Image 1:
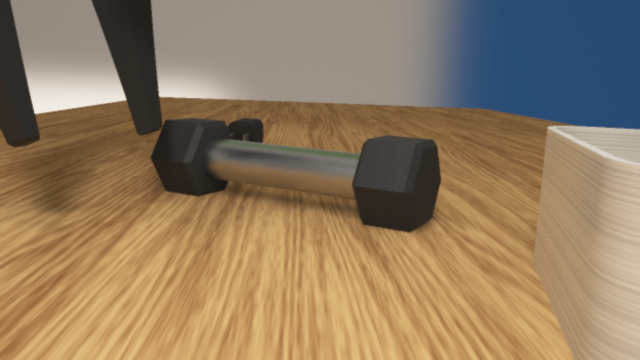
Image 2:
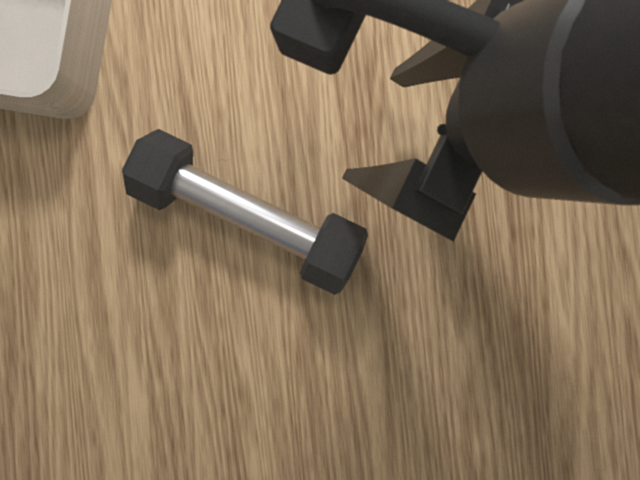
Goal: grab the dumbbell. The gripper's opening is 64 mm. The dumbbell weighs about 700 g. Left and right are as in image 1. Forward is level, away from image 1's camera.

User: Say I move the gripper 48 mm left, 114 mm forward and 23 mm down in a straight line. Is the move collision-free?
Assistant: Yes
